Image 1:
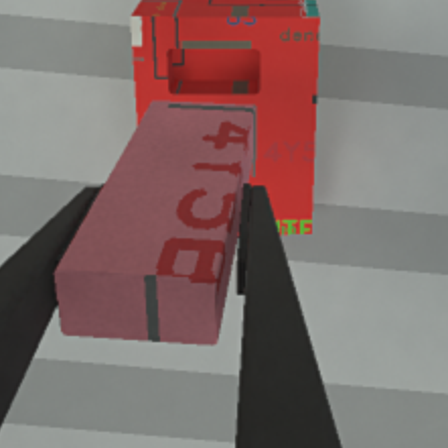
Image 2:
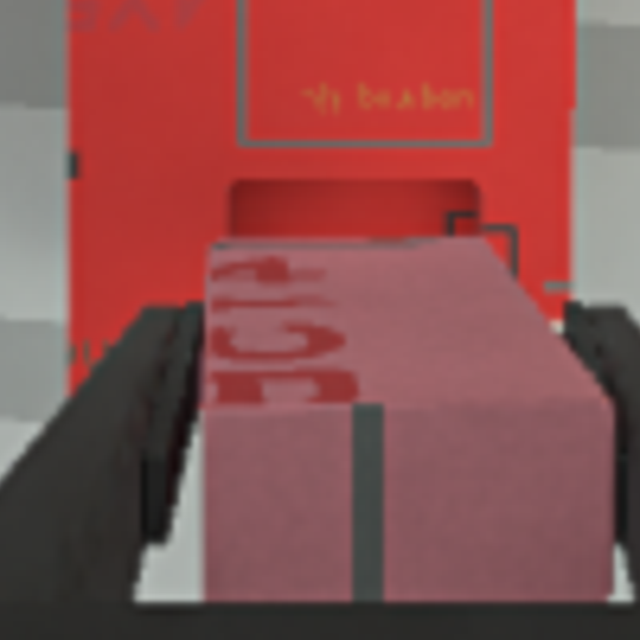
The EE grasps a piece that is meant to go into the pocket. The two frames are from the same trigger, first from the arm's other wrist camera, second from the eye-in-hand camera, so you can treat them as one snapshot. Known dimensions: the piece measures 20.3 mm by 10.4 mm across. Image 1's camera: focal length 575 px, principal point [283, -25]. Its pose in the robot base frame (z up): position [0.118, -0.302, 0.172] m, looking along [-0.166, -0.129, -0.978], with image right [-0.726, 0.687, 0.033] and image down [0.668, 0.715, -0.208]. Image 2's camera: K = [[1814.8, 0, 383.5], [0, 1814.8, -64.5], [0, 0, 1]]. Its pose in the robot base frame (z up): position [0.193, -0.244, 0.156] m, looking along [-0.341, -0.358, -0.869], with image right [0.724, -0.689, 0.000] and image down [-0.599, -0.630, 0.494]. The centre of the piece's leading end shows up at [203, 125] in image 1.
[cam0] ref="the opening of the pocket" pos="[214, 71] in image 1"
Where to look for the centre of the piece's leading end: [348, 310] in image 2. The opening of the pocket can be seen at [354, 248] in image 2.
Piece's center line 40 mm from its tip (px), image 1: [143, 290]
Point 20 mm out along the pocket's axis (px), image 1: [205, 116]
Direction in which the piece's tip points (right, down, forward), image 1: [0.06, -0.28, 0.96]
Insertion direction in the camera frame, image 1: [-0.03, -0.29, 0.96]
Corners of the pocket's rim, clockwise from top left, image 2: [226, 178], [482, 178], [481, 317], [226, 317]
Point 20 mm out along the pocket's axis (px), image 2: [349, 298]
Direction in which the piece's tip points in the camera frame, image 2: [-0.09, -0.02, 1.00]
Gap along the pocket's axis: 23.6 mm
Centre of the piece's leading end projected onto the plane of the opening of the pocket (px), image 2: [354, 248]
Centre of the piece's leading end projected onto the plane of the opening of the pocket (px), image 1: [214, 71]

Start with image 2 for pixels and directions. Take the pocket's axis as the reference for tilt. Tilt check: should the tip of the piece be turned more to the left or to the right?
right

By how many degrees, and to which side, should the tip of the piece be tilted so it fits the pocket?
5° to the right

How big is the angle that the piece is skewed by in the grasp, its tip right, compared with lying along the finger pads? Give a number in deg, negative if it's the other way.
-5

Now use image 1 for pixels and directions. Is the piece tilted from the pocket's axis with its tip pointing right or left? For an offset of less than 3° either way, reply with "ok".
Right

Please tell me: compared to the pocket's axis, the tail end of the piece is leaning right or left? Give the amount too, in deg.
Left, 5°
